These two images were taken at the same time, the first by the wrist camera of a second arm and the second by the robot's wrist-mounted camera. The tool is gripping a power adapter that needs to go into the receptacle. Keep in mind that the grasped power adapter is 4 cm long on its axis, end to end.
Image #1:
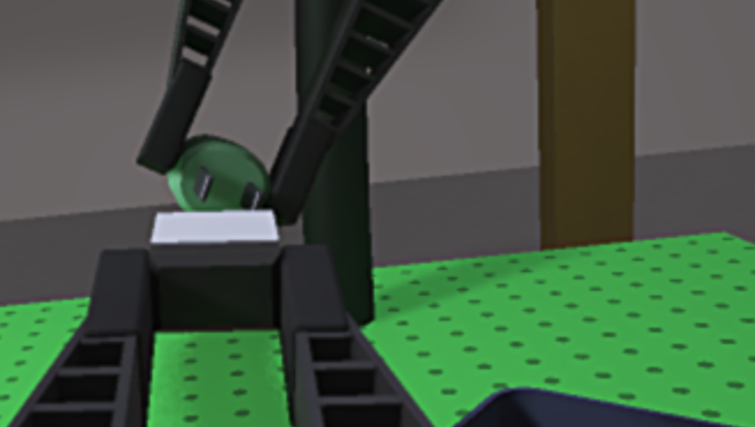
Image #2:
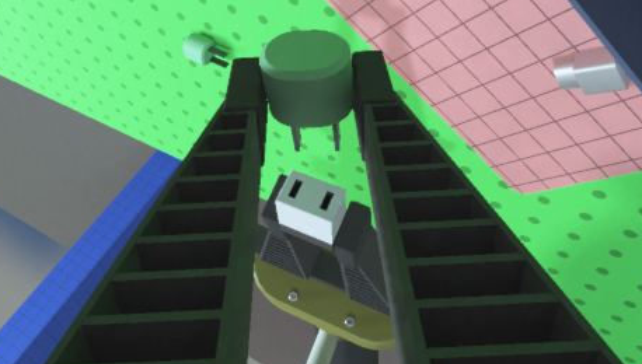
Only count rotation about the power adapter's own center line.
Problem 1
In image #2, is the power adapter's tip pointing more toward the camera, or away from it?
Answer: away
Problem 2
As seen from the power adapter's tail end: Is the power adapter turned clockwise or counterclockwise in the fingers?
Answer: clockwise
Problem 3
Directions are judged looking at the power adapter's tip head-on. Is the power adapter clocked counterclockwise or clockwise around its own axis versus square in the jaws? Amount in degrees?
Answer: counterclockwise, 6 degrees
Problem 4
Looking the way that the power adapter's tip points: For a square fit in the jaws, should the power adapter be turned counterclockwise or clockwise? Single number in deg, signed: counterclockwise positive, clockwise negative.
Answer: 6
